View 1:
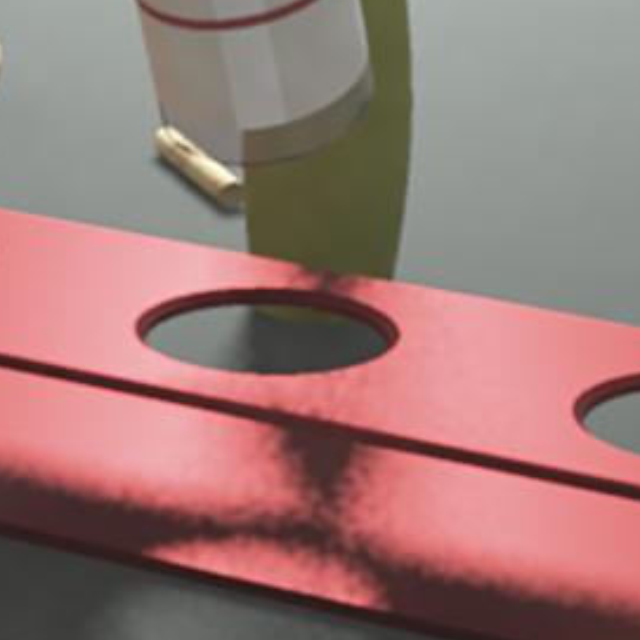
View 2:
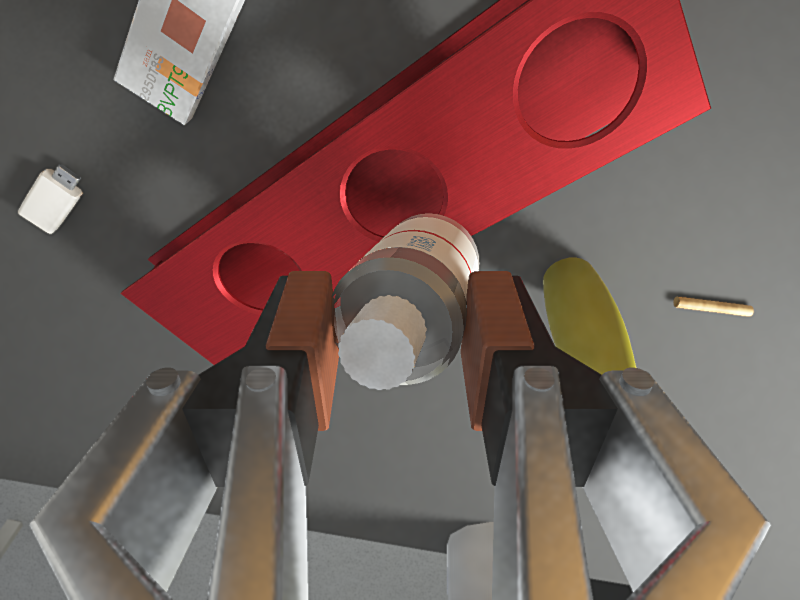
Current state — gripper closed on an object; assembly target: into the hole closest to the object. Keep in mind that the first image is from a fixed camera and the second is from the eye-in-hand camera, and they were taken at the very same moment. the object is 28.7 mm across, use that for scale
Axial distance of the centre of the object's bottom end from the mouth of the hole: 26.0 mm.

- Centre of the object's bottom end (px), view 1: (269, 113)
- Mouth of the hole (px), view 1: (266, 329)
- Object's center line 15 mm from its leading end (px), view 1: (251, 20)
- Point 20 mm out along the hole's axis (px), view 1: (271, 187)
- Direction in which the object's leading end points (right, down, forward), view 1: [0.22, 0.76, 0.62]
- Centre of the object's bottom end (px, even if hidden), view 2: (430, 260)
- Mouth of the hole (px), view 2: (393, 198)
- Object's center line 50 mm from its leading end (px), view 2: (390, 330)
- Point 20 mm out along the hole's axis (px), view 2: (389, 230)
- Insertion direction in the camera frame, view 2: [0.05, -0.64, 0.77]
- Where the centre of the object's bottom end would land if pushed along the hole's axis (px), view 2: (431, 216)
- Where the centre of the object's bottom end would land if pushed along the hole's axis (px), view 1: (263, 295)
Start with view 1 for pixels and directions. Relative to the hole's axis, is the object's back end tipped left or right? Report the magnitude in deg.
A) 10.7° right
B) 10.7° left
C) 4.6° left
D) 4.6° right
B
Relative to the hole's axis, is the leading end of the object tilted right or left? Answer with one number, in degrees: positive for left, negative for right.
-10.7
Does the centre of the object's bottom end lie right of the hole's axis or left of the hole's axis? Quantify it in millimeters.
Left, 1 mm
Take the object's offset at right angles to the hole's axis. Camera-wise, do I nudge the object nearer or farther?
nearer
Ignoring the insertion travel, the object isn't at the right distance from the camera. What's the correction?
Bring it closer to the camera.
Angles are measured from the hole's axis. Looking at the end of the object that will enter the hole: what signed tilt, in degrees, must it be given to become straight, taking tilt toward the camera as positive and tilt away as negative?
17.4°
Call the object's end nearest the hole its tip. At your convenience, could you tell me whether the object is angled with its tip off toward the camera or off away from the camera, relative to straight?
Away
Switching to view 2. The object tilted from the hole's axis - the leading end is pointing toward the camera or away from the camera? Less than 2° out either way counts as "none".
Away
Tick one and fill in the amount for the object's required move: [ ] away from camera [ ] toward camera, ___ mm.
Toward camera, 6 mm
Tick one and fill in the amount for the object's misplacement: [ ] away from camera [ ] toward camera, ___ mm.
Away from camera, 6 mm
